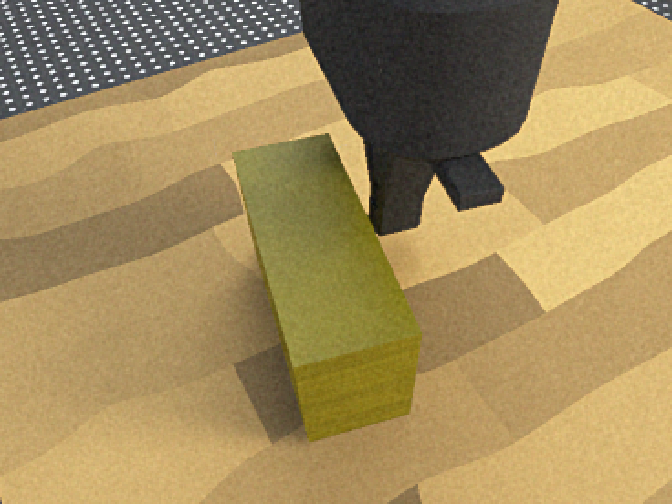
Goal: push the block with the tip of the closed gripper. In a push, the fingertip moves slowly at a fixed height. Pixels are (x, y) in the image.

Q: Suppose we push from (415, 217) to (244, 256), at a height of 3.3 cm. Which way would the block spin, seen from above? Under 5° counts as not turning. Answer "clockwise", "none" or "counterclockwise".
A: counterclockwise
